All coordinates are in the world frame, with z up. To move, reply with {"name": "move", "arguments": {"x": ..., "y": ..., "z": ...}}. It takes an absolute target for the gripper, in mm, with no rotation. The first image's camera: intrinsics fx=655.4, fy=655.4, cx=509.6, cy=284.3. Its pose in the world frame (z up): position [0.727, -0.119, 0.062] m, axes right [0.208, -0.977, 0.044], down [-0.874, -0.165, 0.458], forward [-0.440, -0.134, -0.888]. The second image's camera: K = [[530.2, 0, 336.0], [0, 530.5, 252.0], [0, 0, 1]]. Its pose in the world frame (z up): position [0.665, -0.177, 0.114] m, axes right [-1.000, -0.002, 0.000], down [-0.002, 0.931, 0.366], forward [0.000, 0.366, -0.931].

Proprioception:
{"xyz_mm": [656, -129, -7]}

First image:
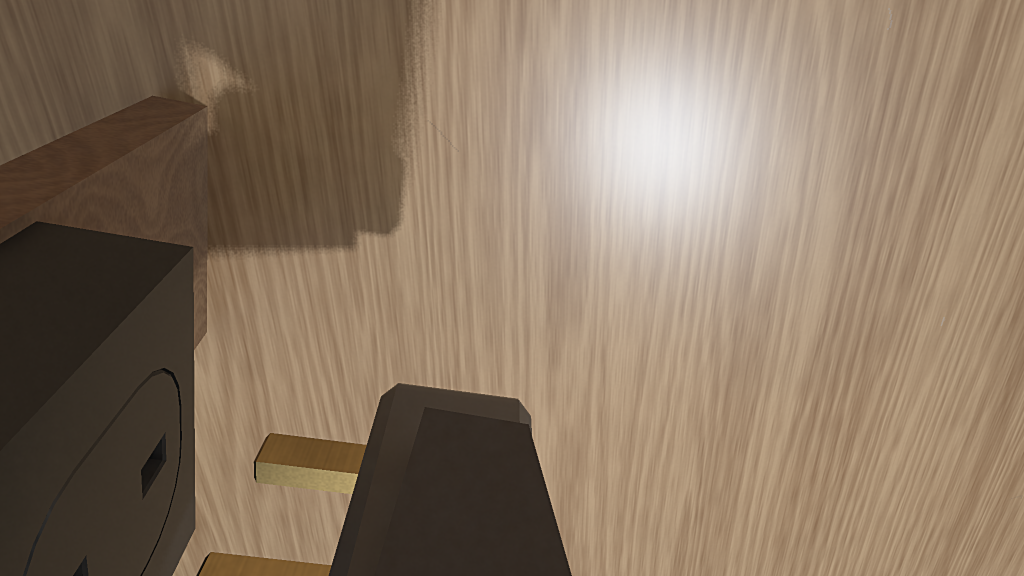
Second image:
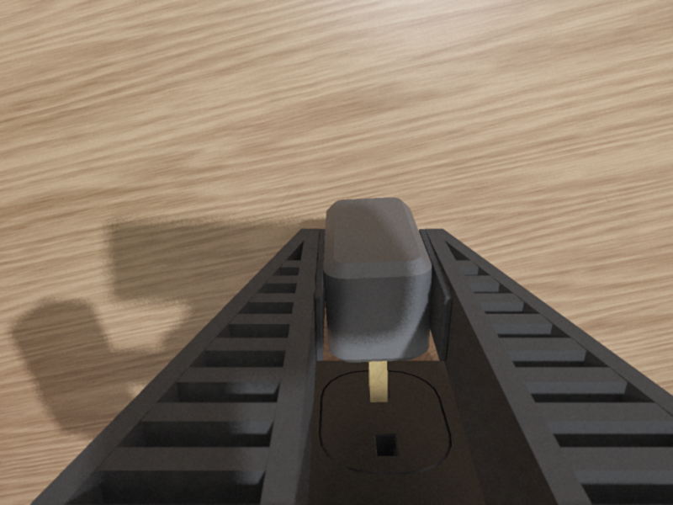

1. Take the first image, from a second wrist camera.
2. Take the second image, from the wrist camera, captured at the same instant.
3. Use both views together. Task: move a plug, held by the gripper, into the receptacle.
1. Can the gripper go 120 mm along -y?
{"name": "move", "arguments": {"x": 656, "y": -249, "z": -7}}
